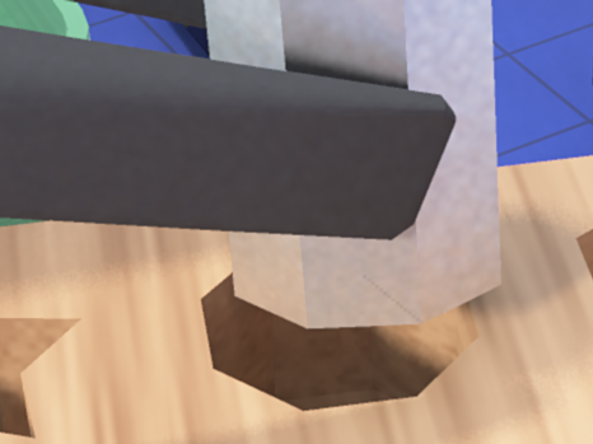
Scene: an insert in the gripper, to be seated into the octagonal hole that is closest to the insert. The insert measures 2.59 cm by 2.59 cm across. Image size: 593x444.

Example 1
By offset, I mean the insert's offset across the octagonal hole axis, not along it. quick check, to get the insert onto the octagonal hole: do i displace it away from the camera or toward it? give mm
toward the camera, 2.5 mm
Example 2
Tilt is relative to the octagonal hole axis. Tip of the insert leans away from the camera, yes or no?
No
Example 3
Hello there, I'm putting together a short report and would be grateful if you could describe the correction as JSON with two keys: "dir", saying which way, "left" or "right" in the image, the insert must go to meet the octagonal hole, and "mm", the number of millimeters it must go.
{"dir": "left", "mm": 3.2}
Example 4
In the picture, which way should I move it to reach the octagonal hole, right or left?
left
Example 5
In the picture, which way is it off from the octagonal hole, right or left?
right
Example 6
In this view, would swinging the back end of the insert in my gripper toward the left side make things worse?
Yes
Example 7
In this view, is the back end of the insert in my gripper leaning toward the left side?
Yes
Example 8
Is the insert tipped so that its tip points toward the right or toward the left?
Its tip points toward the right.
